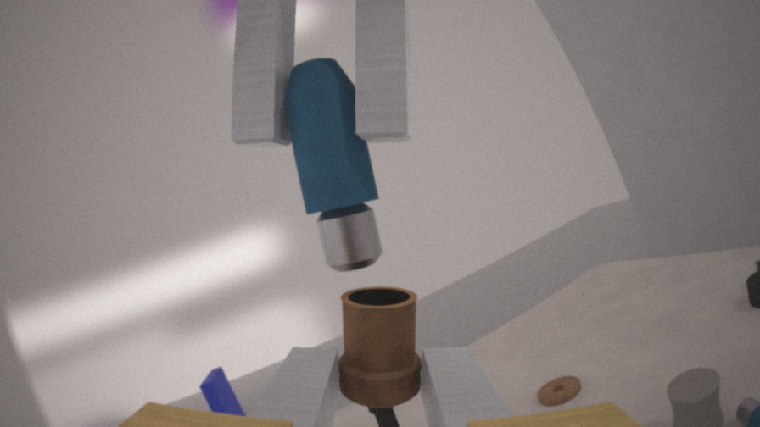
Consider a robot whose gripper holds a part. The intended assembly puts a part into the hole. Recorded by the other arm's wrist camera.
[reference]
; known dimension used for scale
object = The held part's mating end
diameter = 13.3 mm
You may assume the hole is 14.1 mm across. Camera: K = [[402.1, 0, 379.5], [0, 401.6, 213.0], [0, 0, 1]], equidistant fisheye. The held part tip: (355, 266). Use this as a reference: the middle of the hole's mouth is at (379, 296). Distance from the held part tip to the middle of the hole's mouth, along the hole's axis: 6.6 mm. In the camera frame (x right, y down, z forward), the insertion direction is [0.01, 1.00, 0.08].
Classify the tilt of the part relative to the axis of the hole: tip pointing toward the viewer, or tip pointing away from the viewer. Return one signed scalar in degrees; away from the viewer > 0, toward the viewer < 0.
-2

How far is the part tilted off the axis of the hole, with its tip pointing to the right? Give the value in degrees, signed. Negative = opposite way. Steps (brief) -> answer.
Tip at (355, 266)
30 mm back along its center line: (328, 137)
If it were straight, that would be at (354, 134)
The difference has a component of 26.1 px to the left
At about 4.41 px/mm, that's 26.1 / 4.41 = 5.9 mm
Its rear end leans asin(5.9 / 30) = 11° that way, so its tip points to the right
Answer: 11

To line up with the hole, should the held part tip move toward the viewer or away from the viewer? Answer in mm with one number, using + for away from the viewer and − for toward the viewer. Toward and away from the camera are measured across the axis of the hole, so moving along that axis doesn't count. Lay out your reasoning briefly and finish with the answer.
Tip at (355, 266), hole at (379, 296)
Gap along the axis ≈ 6.6 mm
Pushed straight in, it lands at (356, 293)
Its miss has a component of 3.2 px away from the viewer
Scale that way ≈ 1.21 px/mm
Offset = 3.2 / 1.21 = 2.6 mm
Answer: -2.6
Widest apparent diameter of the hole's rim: 62 px
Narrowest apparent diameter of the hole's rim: 18 px
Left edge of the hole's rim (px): (348, 297)
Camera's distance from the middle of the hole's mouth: 9.1 cm
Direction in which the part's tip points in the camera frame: [0.21, 0.98, 0.05]
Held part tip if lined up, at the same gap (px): (378, 268)
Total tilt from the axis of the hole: 12 deg
